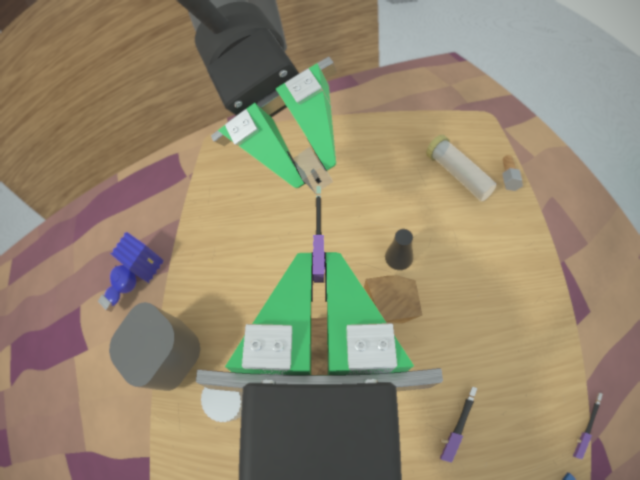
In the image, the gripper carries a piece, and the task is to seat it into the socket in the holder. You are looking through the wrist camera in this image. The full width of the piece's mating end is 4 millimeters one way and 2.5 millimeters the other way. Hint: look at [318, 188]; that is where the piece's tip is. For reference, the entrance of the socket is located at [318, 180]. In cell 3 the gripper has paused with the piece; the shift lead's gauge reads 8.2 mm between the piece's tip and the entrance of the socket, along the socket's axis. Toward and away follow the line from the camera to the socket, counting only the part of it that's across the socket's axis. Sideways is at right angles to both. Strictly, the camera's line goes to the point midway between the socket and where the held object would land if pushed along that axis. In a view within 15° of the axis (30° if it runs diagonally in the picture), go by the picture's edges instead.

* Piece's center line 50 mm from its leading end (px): [318, 264]
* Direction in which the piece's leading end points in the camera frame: [-0.01, -0.81, 0.59]
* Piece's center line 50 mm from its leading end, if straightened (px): [351, 253]
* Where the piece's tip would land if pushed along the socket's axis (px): [314, 180]

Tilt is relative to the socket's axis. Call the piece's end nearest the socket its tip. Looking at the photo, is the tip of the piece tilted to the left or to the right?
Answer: To the right.

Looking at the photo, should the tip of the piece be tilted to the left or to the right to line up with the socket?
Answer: To the left.

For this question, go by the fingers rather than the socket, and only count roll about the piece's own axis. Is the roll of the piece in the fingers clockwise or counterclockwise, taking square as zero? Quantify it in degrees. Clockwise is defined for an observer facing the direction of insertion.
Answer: Can't tell exactly from this view: probably between 28° clockwise and 18° counterclockwise. I'd look again from closer, or from another side.

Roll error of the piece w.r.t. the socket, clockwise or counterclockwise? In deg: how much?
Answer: Hard to tell from this view: probably between 60° clockwise and 14° clockwise. A closer look or another angle would help.

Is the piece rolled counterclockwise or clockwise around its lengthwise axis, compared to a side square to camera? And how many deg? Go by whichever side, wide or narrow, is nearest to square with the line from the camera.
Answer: Hard to tell from this view: somewhere between 12° clockwise and 34° counterclockwise. A closer look or another angle would help.
